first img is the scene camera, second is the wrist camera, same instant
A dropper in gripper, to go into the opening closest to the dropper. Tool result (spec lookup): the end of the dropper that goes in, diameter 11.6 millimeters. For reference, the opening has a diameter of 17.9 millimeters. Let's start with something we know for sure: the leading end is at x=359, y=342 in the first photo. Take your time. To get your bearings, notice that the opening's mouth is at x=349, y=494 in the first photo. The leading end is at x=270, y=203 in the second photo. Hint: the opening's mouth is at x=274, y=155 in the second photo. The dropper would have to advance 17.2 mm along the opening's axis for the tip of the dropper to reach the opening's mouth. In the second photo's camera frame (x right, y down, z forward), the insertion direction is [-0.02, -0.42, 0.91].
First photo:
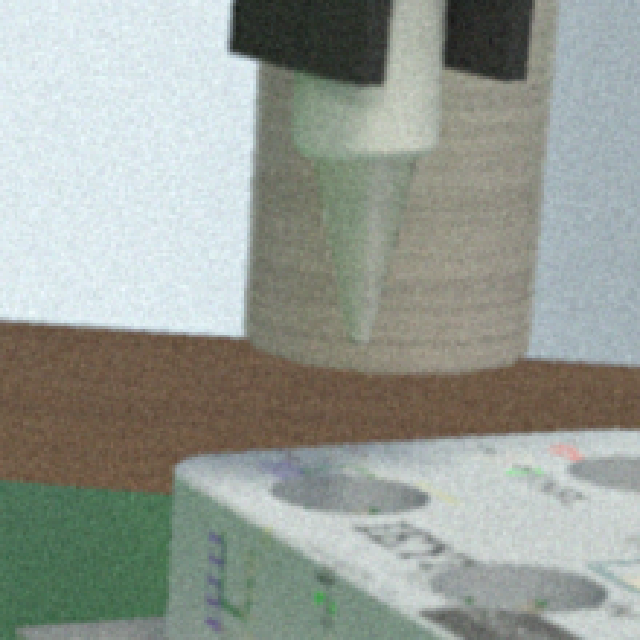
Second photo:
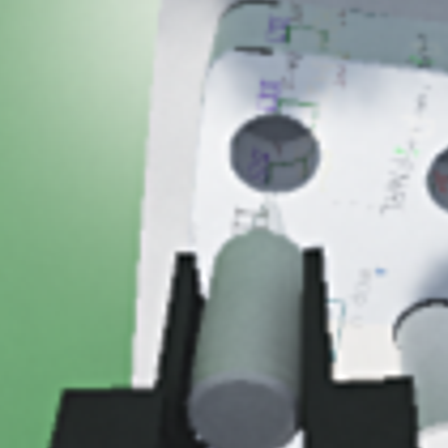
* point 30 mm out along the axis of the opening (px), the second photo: x=266, y=245

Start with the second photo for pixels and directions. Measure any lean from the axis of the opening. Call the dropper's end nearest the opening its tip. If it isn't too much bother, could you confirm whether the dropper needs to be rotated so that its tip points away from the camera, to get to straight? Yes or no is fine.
No

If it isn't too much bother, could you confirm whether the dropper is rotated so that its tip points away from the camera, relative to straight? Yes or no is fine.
Yes

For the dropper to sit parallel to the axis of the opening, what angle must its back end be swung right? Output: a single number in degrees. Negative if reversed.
1
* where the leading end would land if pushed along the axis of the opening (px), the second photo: x=274, y=154
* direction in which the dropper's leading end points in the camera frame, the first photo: [0.00, 0.96, 0.28]
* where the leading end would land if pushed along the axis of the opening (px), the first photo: x=349, y=494
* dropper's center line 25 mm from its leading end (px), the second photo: x=260, y=283
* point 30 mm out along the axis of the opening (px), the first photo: x=367, y=226
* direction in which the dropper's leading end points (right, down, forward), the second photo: [-0.01, -0.39, 0.92]
